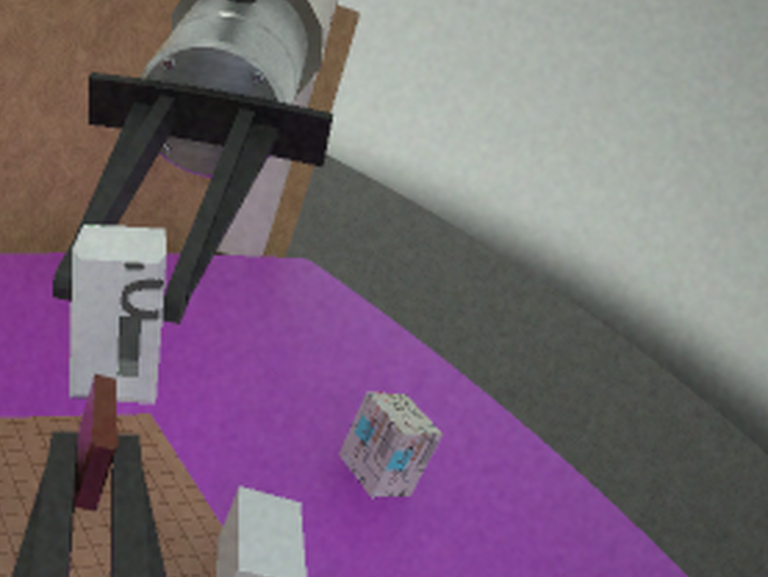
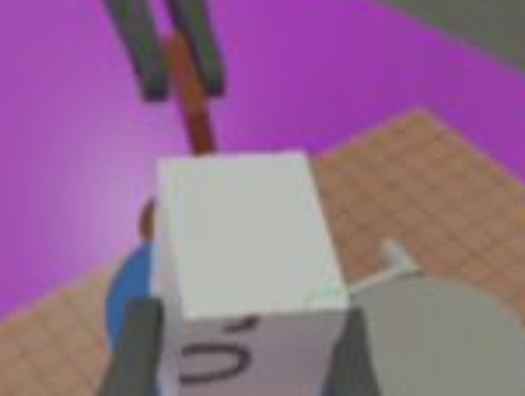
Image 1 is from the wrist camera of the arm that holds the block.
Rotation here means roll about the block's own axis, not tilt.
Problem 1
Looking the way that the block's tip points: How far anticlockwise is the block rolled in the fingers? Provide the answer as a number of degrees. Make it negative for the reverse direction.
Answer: -12

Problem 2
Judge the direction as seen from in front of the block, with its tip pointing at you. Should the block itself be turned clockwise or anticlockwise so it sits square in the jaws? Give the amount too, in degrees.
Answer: clockwise, 12 degrees

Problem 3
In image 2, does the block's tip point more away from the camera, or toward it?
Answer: toward
